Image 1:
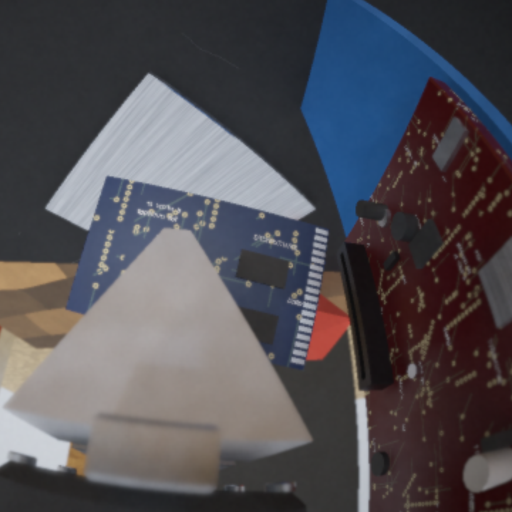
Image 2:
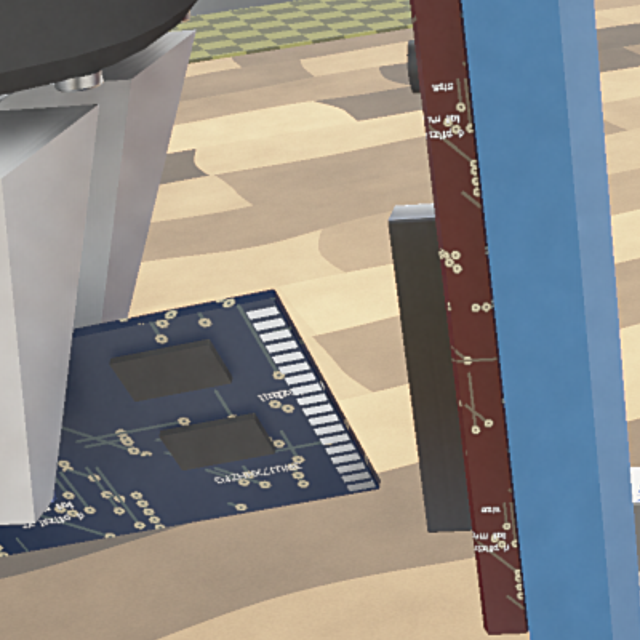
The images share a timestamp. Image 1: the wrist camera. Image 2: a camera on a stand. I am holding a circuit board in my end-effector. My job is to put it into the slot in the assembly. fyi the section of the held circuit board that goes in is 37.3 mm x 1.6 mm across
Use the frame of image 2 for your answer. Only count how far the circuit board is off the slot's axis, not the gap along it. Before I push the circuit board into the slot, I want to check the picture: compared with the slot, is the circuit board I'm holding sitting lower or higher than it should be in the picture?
lower
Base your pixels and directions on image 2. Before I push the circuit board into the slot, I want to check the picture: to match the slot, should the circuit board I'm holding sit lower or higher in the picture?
higher
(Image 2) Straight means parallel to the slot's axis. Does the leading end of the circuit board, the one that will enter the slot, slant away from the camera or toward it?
toward
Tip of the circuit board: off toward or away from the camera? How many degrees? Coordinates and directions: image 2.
Toward, 6°
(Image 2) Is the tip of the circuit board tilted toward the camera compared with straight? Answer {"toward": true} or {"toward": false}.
{"toward": true}
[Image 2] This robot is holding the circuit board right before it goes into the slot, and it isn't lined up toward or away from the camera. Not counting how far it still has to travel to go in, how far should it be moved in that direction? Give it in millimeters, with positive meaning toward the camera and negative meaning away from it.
+1.6 mm
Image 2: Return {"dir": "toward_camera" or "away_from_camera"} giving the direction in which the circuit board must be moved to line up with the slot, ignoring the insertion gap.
{"dir": "toward_camera"}
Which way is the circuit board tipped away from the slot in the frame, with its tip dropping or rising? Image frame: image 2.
rising
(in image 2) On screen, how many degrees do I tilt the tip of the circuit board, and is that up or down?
7°, down
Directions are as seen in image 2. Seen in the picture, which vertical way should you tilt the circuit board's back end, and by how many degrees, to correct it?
Up, 7°
